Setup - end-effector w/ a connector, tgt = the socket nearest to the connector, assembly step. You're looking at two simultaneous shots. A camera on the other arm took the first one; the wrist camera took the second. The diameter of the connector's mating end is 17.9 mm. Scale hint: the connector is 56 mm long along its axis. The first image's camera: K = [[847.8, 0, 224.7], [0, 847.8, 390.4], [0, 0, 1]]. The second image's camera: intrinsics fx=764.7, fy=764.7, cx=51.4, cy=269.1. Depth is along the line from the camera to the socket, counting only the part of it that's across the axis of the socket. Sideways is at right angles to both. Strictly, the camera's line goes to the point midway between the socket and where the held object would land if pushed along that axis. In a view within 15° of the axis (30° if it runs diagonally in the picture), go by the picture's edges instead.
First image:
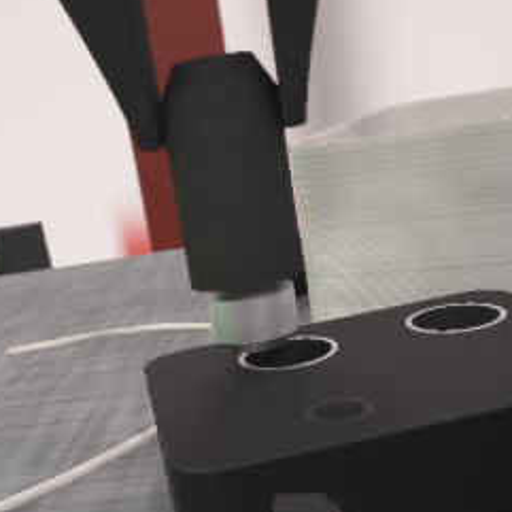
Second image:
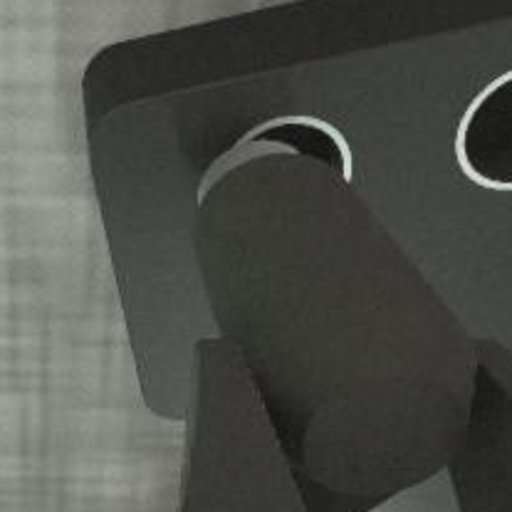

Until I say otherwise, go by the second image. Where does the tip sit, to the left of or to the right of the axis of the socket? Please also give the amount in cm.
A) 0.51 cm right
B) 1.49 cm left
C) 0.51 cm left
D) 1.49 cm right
C

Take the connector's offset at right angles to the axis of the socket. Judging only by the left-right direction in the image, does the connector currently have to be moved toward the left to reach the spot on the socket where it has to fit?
No

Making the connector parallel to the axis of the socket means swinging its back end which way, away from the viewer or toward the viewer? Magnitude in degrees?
2° away
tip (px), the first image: (258, 343)
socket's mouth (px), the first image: (288, 352)
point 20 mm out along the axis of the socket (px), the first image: (274, 258)
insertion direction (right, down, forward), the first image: [0.16, 0.93, 0.33]
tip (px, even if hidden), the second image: (252, 187)
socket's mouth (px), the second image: (284, 177)
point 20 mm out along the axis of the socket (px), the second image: (322, 241)
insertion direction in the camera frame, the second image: [0.00, -0.54, 0.84]
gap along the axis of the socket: 0.29 cm
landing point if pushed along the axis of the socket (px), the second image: (248, 179)
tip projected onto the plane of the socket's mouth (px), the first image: (260, 357)

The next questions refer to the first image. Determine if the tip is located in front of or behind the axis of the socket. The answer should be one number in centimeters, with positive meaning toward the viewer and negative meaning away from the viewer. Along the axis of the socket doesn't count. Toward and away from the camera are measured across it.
0.00
